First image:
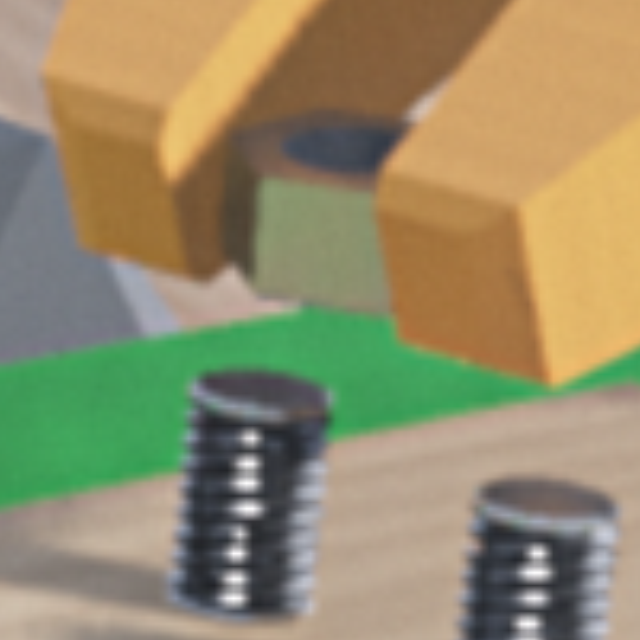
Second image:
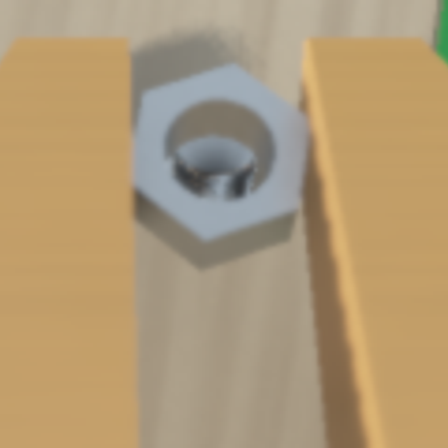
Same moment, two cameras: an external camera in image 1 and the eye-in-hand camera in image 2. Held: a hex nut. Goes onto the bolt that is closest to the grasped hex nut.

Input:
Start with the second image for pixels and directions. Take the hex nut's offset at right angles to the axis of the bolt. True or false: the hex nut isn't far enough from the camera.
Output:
True
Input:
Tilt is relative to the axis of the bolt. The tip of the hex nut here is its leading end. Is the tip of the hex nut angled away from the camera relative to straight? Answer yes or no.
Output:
no
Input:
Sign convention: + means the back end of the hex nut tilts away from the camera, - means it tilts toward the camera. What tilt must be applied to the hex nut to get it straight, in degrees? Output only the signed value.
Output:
-4
